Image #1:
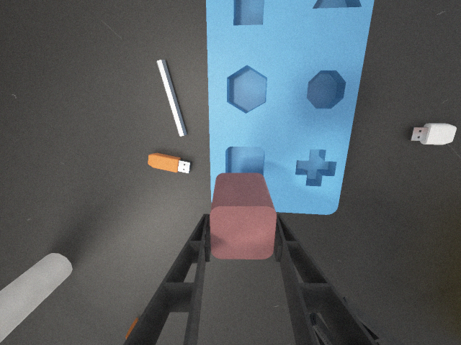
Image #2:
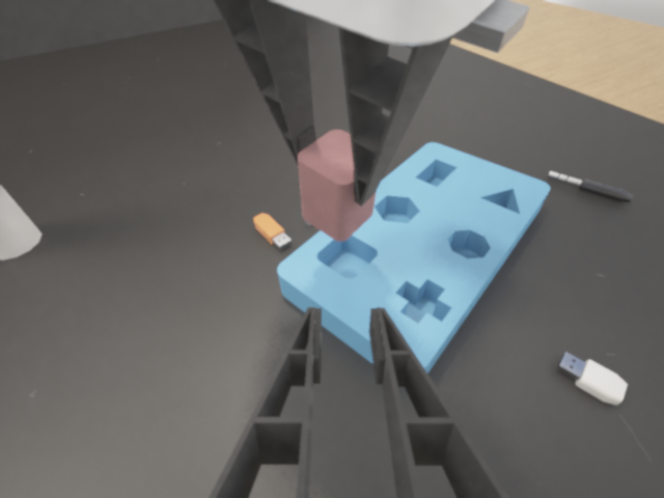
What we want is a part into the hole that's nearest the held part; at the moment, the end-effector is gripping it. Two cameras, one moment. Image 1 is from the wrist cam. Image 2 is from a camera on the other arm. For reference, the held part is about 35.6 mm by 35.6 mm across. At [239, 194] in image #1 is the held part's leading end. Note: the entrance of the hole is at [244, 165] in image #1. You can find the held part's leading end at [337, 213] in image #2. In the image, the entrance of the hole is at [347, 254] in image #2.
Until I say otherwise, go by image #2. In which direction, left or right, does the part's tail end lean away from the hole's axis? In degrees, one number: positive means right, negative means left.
2
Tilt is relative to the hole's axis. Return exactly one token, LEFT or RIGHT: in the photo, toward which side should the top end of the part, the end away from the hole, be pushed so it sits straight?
LEFT
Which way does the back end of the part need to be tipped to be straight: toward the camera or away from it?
The back end needs to be tipped away from the camera.
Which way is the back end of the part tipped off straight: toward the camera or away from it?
The back end is tipped toward the camera.
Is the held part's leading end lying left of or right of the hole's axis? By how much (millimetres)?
Left, 6.4 mm
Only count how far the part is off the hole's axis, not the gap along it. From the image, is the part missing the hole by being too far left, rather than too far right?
Yes
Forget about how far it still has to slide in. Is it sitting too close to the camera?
Yes
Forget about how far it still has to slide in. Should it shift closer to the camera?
No
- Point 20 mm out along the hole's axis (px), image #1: [243, 172]
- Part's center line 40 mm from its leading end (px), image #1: [242, 227]
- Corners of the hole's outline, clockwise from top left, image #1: [225, 146], [265, 147], [263, 184], [225, 183]
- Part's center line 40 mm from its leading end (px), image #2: [339, 164]
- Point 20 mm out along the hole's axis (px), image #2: [347, 235]
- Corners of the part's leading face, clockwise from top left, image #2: [298, 215], [334, 185], [377, 211], [341, 244]
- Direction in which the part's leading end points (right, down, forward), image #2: [0.00, 0.61, 0.79]
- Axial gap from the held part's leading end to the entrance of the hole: 45.9 mm
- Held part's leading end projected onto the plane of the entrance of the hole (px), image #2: [338, 260]
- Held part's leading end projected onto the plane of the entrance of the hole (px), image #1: [243, 174]
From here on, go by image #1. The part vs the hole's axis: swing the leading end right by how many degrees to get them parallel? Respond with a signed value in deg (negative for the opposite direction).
6
